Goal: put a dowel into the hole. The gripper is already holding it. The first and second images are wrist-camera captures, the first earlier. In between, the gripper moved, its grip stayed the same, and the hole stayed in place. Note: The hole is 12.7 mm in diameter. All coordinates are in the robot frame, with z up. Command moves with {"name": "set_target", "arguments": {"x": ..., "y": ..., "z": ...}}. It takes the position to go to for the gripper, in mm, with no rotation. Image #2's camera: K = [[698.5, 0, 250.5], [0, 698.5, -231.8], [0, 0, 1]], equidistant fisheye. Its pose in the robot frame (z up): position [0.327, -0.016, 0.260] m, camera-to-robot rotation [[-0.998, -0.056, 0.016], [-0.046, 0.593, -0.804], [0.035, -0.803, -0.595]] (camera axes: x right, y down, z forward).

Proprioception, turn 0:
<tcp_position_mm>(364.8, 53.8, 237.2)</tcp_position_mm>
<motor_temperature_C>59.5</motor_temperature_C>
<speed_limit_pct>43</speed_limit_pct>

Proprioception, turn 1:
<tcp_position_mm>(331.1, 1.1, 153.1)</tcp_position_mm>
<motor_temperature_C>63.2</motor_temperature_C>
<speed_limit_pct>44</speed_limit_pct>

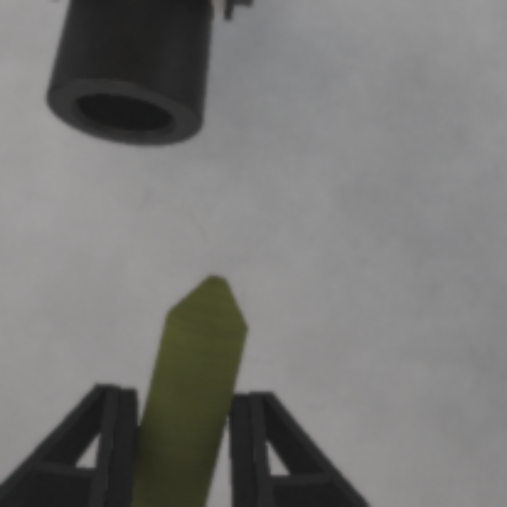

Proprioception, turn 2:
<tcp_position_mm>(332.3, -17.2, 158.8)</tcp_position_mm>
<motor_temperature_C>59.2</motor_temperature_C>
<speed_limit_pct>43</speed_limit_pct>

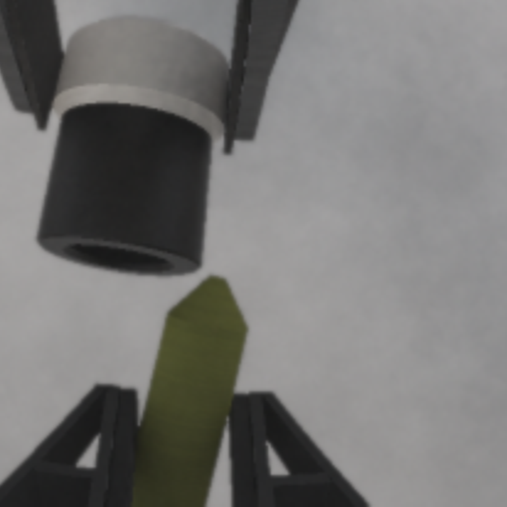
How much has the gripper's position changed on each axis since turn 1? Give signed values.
(1.2, -18.3, 5.7)
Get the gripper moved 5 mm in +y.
{"name": "set_target", "arguments": {"x": 332.3, "y": -12.2, "z": 158.8}}
